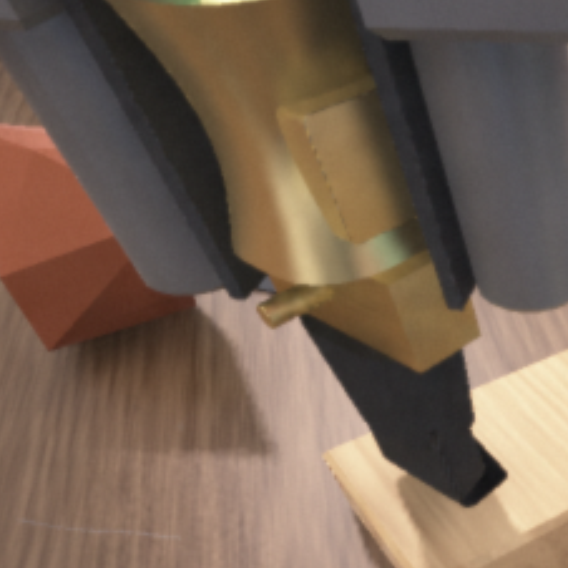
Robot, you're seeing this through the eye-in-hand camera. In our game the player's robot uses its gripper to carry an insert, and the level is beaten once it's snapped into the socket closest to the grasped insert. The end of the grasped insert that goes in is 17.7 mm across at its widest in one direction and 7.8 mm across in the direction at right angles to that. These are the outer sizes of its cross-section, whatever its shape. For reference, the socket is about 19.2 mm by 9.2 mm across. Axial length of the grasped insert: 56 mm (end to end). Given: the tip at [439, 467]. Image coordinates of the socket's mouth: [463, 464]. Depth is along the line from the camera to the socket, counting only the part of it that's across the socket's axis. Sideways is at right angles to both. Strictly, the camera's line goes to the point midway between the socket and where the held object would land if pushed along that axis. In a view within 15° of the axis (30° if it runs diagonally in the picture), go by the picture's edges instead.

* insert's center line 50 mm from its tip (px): [267, 45]
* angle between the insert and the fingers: 0°
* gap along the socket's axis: 2.1 mm
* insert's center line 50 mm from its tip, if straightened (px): [267, 45]
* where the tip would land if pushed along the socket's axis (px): [443, 478]
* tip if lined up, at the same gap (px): [459, 453]
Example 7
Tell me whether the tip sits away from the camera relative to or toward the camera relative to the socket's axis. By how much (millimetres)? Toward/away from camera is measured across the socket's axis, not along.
toward, 1.9 mm
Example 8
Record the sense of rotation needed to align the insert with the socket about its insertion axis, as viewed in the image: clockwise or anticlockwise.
clockwise
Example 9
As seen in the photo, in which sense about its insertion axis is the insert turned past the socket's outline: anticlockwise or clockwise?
anticlockwise
